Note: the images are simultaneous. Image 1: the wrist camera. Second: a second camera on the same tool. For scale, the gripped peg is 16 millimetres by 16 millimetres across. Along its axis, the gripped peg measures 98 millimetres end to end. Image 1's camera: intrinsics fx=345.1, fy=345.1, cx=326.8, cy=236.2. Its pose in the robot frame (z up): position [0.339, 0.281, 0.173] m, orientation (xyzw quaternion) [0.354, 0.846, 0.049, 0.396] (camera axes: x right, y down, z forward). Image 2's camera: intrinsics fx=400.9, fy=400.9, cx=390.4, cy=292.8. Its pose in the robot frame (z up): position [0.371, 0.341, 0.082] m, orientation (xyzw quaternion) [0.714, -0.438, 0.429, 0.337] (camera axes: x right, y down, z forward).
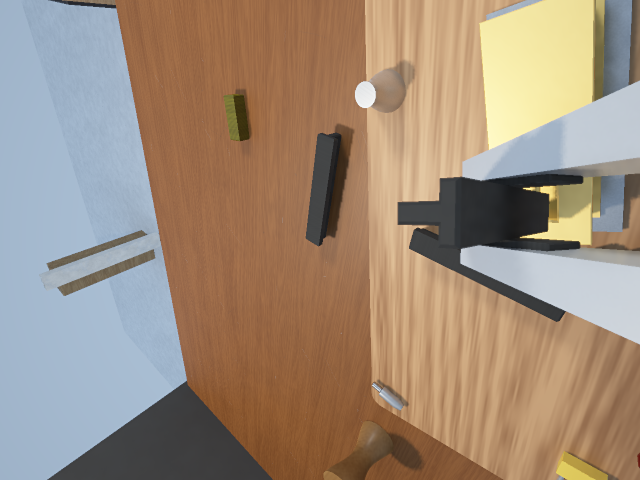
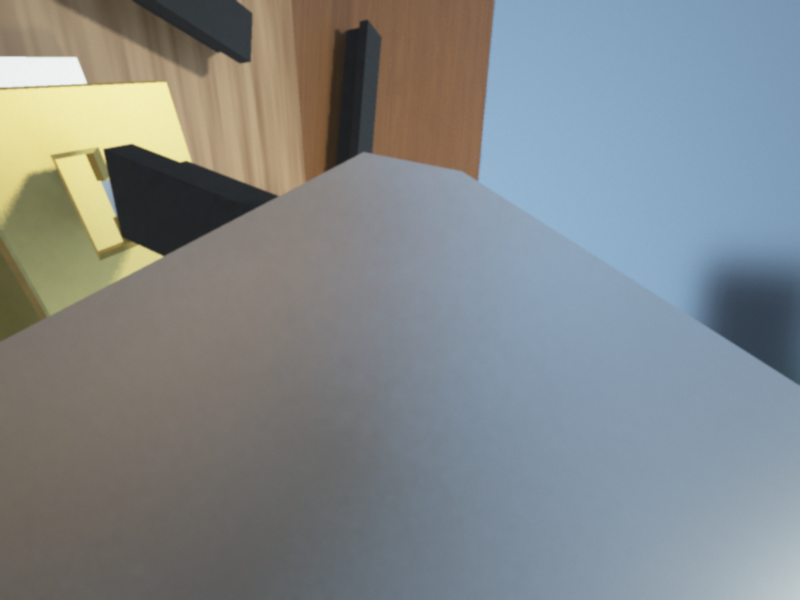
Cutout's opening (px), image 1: (533, 202)
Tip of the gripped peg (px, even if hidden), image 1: (528, 212)
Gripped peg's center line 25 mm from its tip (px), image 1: (512, 212)
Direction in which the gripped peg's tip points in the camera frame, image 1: [0.68, -0.05, 0.74]
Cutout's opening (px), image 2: (126, 196)
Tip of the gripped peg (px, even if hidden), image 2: (149, 182)
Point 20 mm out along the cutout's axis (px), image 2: (199, 197)
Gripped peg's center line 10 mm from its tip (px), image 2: (191, 199)
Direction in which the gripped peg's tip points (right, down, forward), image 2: [-0.90, -0.38, 0.24]
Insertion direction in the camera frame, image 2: [-0.91, -0.11, 0.40]
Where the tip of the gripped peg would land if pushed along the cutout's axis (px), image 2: (124, 183)
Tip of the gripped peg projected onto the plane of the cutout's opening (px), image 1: (532, 207)
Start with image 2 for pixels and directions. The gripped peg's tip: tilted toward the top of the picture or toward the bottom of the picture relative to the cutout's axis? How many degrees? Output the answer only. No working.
18 degrees up
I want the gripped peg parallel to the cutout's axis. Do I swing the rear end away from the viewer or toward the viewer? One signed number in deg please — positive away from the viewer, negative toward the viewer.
-5
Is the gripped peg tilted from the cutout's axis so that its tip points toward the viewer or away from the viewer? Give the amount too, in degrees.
5 degrees toward
